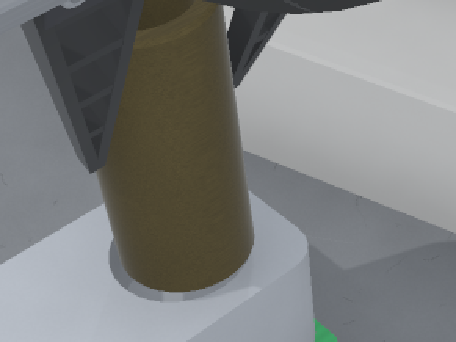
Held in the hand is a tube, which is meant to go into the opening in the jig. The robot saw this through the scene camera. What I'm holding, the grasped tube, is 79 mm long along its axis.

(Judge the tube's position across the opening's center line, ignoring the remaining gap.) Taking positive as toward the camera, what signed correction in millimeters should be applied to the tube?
-2.3 mm

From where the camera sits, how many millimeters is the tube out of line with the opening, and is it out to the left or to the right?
2.1 mm, to the right
